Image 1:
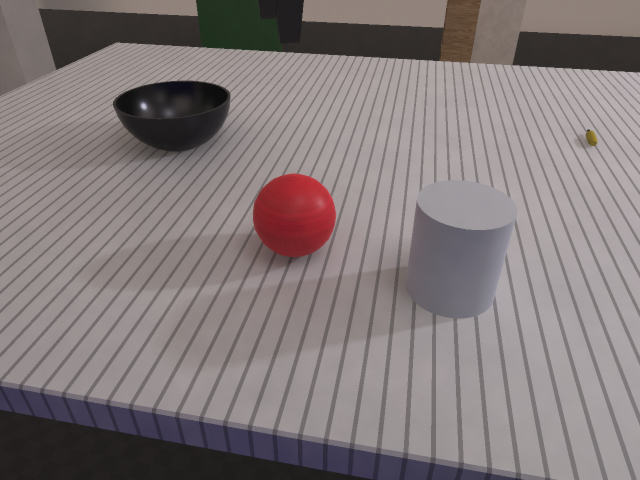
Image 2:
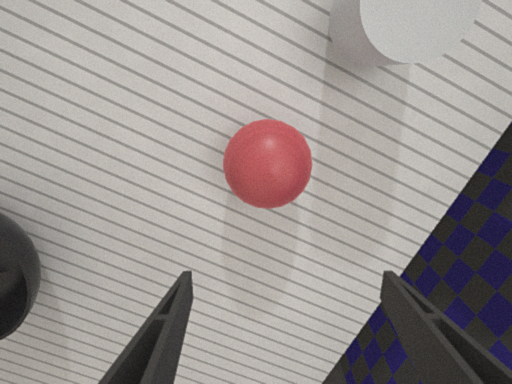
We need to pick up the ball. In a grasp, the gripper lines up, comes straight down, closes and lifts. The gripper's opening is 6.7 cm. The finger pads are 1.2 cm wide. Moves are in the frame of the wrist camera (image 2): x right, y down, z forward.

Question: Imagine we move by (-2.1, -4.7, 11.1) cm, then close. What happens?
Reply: A finger hits the ball on the way in.

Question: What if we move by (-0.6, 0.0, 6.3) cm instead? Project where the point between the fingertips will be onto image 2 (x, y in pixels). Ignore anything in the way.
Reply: (265, 252)

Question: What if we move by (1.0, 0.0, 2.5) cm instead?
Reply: (306, 268)
